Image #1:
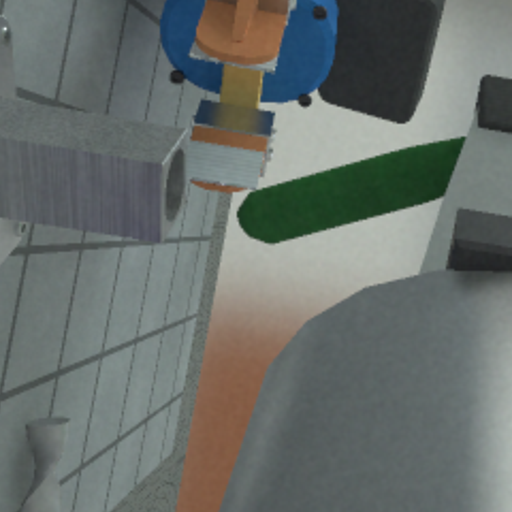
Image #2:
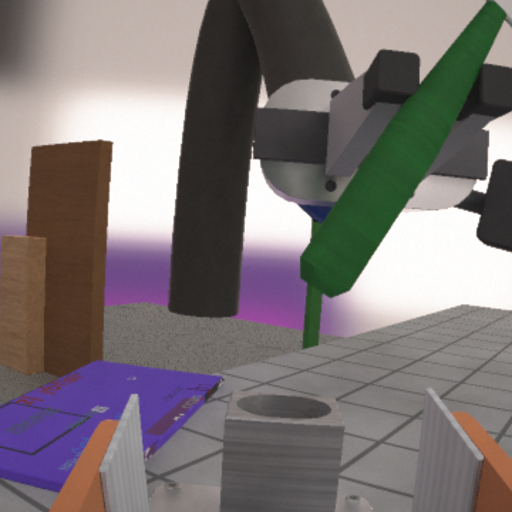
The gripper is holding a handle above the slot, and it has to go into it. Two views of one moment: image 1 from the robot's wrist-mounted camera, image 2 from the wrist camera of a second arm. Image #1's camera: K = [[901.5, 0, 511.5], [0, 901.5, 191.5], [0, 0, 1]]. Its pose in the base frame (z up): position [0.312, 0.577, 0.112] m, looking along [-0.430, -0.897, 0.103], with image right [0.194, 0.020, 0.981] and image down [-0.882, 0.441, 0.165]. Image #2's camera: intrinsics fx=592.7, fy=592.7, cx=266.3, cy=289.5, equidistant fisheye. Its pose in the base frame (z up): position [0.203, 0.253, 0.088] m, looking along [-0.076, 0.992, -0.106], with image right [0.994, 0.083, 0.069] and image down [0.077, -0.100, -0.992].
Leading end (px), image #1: (247, 222)
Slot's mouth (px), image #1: (175, 185)
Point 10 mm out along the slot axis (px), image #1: (215, 192)
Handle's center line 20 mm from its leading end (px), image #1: (324, 200)
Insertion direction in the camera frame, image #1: [-0.98, -0.17, -0.10]
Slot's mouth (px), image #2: (284, 406)
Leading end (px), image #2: (315, 288)
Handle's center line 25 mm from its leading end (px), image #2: (374, 199)
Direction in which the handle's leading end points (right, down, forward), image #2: [-0.55, 0.83, 0.05]
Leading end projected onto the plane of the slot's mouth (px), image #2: (307, 382)
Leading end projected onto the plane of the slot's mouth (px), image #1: (148, 206)

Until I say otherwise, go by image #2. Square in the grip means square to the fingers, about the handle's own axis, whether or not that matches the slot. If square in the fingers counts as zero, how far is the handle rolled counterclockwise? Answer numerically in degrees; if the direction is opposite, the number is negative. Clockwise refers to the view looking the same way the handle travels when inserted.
21

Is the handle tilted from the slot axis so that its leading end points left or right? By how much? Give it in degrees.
29° left

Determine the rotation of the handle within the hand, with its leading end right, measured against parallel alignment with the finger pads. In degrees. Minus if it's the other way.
-30

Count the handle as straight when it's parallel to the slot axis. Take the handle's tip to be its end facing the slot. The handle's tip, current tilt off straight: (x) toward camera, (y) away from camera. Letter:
x

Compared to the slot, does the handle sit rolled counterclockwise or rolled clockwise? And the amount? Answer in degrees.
20° counterclockwise

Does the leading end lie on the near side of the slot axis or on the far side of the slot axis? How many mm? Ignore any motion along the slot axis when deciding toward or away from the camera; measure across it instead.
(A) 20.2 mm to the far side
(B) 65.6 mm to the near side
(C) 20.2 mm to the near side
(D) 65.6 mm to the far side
A

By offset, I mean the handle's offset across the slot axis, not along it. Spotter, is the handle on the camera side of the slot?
No

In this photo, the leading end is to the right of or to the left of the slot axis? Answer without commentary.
Right

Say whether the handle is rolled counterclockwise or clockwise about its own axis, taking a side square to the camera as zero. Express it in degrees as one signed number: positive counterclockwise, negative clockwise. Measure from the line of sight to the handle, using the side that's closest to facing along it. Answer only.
26

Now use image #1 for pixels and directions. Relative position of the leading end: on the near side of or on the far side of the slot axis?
Near side

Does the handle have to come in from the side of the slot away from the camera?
No
